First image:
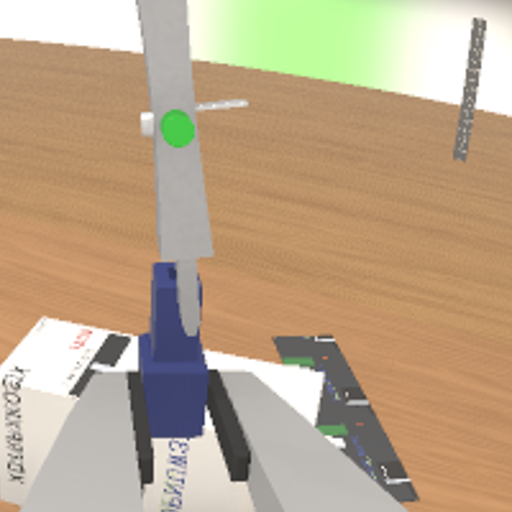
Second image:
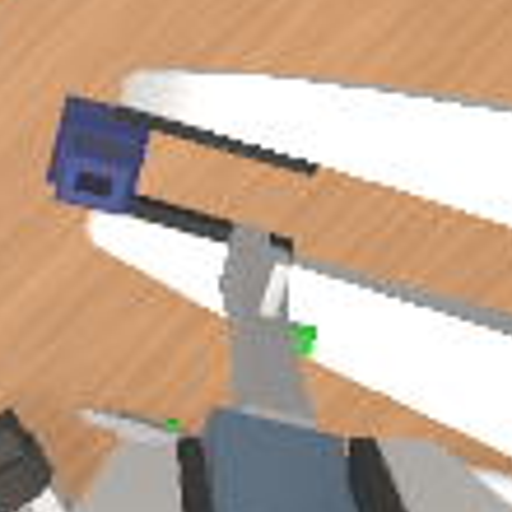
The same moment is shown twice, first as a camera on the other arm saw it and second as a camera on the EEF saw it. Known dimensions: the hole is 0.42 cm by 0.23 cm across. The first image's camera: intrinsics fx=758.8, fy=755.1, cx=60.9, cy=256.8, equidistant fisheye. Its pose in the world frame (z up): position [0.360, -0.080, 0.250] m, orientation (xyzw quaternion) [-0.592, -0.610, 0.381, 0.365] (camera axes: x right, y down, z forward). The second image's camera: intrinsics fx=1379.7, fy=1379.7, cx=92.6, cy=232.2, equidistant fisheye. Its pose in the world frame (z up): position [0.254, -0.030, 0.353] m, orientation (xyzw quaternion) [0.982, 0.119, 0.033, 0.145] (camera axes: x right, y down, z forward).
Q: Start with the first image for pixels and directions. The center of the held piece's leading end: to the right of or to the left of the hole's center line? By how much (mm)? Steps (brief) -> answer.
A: Tip at (190, 332), hole at (176, 273)
Gap along the axis ≈ 0.6 mm
Pushed straight in, it lands at (190, 337)
Its miss has a component of 17.0 px right
Scale that way ≈ 7.9 px/mm
Offset = 17.0 / 7.9 = 2.2 mm
Answer: right, 2.2 mm
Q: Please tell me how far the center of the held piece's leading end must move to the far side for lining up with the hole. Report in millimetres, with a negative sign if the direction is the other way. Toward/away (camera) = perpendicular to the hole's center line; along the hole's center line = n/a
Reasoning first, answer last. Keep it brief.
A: The first image: tip at (190, 332), hole at (176, 273)
The second image: tip at (248, 227), hole at (94, 184)
Let g be the gap along the axis, d the offset away from the first image's camera, and s the offset to the right in the first image
s ≈ 2.1 mm
In the first image it looks -6.8 mm out along the axis: 0.91 g + 0.41 d = -6.8
In the second image it looks 18.0 mm across the axis (right is positive): -0.97 d + 0.26 s = 18.0
Solving: g = 0.6 mm, d = -18.0 mm
Answer: +18.0
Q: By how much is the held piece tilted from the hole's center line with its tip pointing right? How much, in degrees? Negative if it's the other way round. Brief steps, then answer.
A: Tip at (190, 332)
30 mm back along its center line: (168, 72)
If it were straight, that would be at (202, 71)
The difference has a component of 34.1 px left
At about 9.86 px/mm, that's 34.1 / 9.86 = 3.5 mm
Its tail end leans asin(3.5 / 30) = 7° that way, so its tip points right
Answer: +7
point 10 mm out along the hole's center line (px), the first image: (179, 204)
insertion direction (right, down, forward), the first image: [0.02, 0.92, 0.39]
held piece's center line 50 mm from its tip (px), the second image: (274, 469)
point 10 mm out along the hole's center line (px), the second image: (91, 208)
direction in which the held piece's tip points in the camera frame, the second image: [0.06, -0.40, 0.92]
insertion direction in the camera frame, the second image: [0.03, -0.29, 0.96]
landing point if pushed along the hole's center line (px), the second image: (247, 225)
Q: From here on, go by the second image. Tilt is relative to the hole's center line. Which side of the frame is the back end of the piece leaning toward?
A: Left
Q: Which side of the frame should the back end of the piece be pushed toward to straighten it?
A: Right
